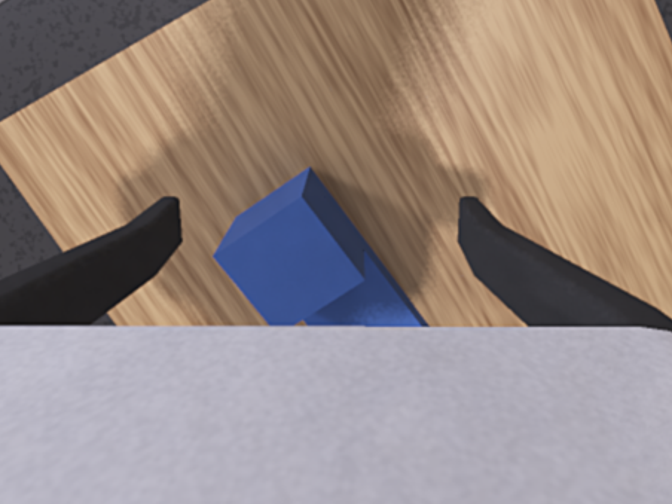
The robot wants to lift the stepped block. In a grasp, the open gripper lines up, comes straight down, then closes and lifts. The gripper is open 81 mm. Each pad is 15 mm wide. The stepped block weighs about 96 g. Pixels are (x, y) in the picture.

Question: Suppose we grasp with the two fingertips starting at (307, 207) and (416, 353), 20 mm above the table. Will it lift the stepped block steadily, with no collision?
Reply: No
